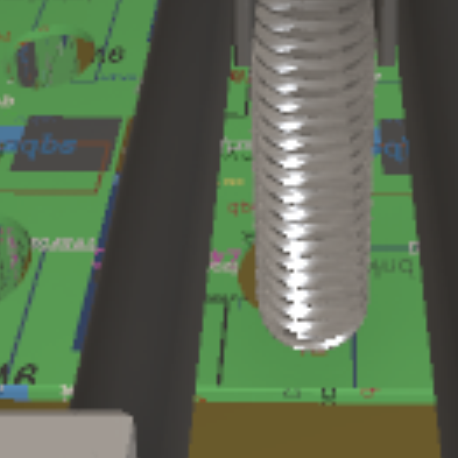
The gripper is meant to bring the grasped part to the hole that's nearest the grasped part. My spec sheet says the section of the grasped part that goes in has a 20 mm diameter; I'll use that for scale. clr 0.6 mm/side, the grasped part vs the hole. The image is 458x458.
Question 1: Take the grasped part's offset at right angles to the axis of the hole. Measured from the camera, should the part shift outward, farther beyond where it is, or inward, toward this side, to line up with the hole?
Outward

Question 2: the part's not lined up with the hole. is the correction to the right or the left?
to the left

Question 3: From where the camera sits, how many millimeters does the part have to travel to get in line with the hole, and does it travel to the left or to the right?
3.1 mm, to the left

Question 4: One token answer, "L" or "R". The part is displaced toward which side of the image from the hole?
R
